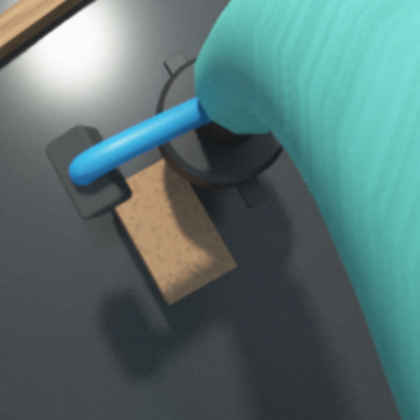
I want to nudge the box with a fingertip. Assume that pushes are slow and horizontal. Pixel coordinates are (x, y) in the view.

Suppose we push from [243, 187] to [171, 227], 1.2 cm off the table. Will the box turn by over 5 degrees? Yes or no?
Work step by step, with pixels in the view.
In the view, it goes mostly left.
The center of mass is at [168, 230].
The push's line passes through the center of mass.
Pushing left, through the center of mass, slides it with almost no turn.
Answer: No
